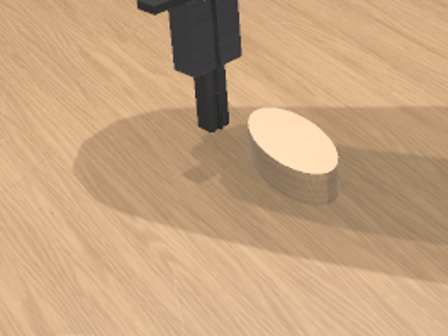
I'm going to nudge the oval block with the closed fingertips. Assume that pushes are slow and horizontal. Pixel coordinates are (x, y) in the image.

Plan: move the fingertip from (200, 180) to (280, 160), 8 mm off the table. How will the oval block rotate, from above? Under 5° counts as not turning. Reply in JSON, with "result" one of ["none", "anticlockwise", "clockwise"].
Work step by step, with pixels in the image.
In the image, it goes mostly right.
The center of mass is at (292, 154).
The push's line passes through the center of mass.
Pushing right, through the center of mass, slides it with almost no turn.
Answer: {"result": "none"}
